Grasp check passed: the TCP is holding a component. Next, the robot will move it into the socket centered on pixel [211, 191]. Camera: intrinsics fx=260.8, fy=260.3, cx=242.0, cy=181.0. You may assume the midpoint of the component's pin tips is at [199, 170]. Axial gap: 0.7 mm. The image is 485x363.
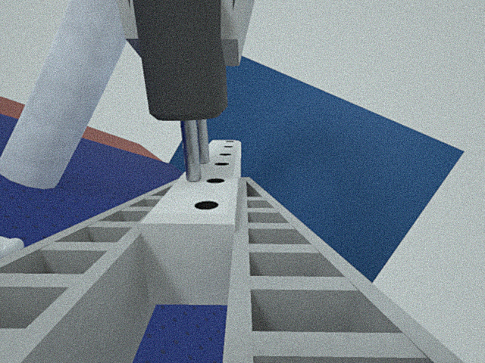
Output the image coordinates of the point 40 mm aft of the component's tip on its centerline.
[186, 30]
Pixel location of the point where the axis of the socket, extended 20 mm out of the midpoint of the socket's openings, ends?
[209, 110]
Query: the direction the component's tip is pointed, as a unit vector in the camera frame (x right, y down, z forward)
[0.03, 0.94, 0.33]
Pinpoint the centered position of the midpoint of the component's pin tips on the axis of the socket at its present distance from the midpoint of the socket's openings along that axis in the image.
[211, 188]
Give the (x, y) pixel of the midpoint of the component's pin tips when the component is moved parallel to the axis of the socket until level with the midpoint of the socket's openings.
[199, 172]
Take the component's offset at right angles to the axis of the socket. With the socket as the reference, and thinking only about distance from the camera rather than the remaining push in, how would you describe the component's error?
Further from the camera than the target
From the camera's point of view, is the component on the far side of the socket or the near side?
The far side
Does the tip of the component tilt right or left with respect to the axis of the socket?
right
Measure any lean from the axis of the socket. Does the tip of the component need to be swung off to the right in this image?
No.
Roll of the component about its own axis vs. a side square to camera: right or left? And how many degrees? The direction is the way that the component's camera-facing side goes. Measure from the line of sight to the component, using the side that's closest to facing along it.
left, 11°
